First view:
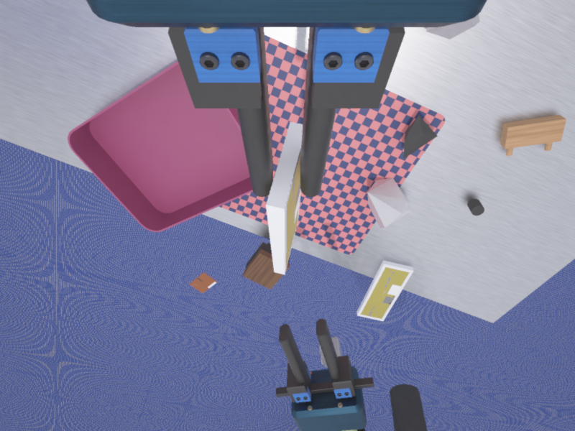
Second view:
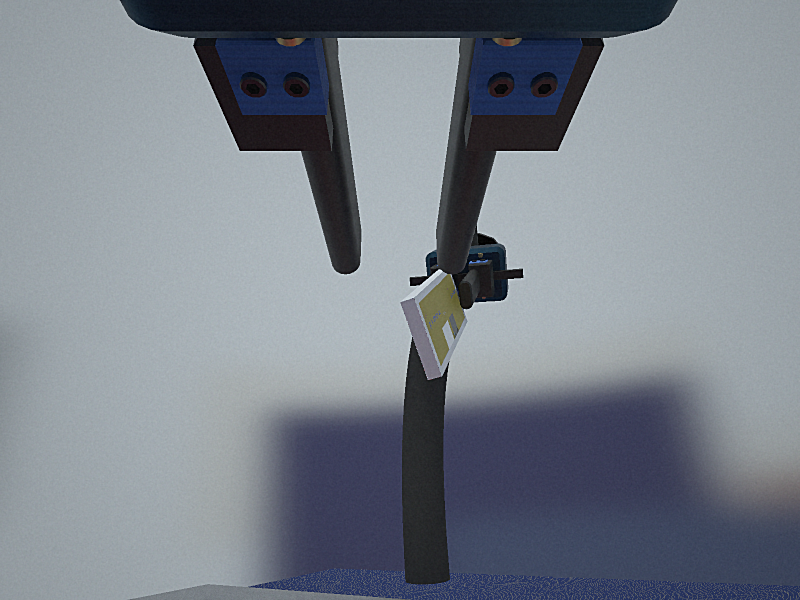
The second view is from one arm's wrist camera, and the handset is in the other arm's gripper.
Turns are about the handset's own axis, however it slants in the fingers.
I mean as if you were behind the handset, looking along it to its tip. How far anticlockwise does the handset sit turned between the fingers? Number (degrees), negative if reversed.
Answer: -13.6
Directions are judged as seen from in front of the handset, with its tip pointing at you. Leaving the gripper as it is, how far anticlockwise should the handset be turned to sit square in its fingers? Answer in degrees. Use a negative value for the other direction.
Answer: -13.6
